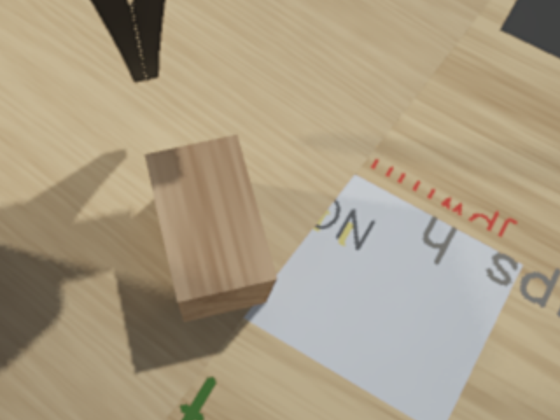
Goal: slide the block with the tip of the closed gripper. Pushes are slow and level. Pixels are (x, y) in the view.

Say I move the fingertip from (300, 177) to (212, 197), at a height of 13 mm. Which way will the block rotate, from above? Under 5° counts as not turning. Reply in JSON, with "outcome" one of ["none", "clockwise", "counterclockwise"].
{"outcome": "counterclockwise"}
